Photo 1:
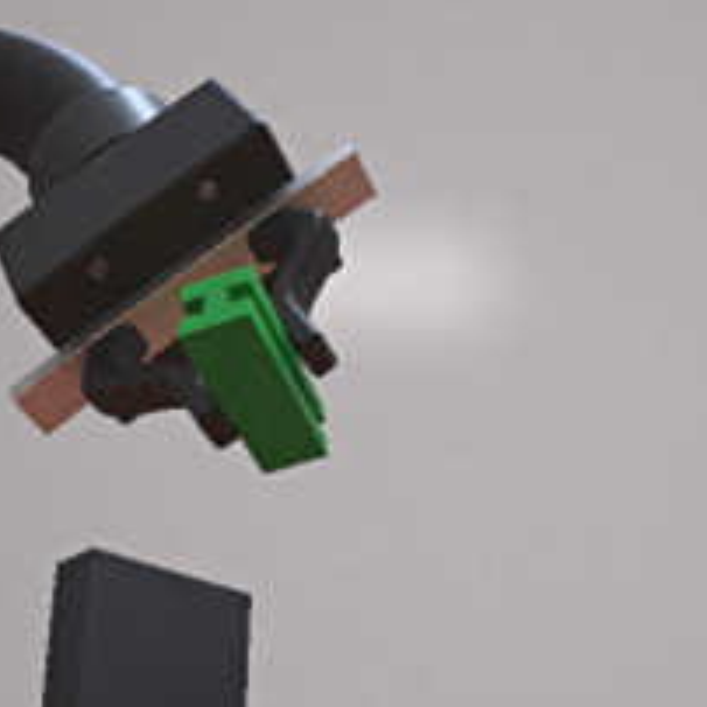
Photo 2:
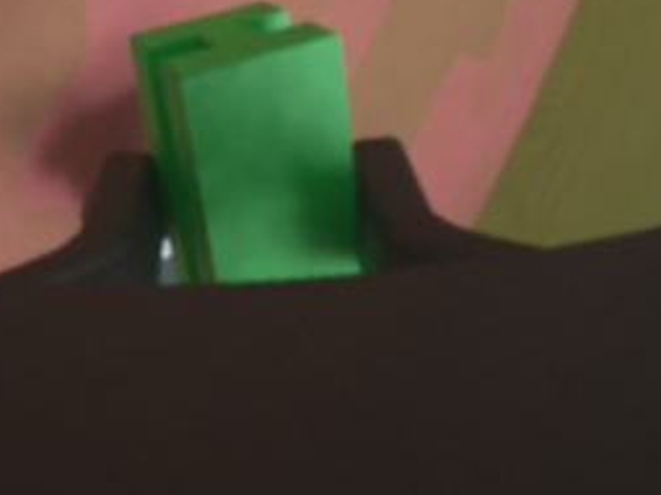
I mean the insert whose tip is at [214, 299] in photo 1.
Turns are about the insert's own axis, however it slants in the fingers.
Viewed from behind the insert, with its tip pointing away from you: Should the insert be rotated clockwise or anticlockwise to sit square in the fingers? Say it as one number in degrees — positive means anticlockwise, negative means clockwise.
-24
